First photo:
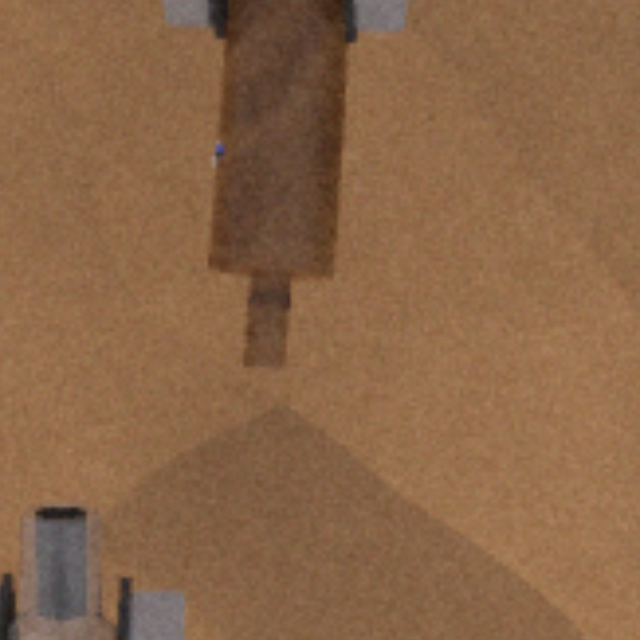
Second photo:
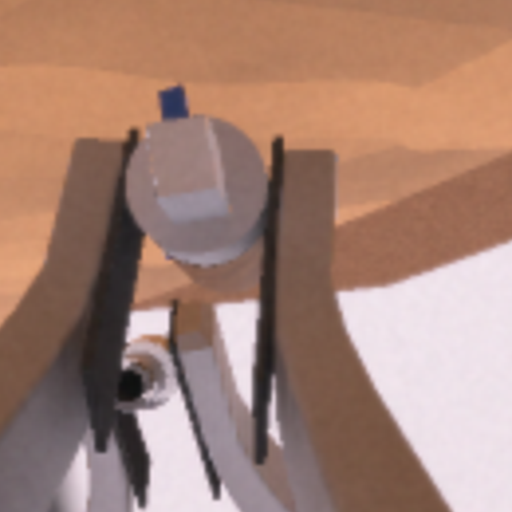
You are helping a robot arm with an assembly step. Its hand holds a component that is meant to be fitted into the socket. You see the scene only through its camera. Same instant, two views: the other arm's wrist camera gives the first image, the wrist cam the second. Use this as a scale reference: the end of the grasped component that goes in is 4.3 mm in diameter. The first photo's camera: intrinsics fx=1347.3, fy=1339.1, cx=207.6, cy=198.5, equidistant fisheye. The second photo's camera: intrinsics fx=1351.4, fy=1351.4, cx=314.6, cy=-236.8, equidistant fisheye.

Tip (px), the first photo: (264, 367)
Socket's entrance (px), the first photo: (61, 512)
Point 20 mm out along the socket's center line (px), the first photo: (60, 298)
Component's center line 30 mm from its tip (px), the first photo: (284, 81)
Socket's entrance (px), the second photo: (127, 385)
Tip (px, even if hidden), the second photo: (233, 249)
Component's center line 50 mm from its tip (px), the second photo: (197, 185)
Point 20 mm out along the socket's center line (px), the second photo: (97, 406)
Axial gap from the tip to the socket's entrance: 11.6 mm
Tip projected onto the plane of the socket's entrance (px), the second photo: (242, 247)
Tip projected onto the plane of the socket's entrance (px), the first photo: (262, 476)
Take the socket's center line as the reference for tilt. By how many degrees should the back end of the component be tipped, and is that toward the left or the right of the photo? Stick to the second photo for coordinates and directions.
2°, toward the left.
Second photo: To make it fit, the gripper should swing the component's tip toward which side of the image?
Right
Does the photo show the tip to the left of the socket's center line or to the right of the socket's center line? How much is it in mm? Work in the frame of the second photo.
Right, 15.6 mm
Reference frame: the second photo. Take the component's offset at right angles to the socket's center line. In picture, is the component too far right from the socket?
Yes
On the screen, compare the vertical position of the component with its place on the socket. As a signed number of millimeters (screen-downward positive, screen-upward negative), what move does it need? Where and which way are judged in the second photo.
+19.7 mm
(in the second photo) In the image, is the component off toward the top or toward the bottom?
Top
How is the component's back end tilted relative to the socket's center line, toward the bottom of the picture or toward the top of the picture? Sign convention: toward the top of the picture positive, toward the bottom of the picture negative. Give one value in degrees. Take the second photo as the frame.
9
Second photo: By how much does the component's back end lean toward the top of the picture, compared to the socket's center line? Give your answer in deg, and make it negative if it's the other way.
9
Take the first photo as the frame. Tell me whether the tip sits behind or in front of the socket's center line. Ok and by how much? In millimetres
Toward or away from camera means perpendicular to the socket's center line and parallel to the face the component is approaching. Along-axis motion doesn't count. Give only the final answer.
Behind, 15.8 mm
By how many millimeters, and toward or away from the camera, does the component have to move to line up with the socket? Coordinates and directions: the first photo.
15.8 mm toward the camera.
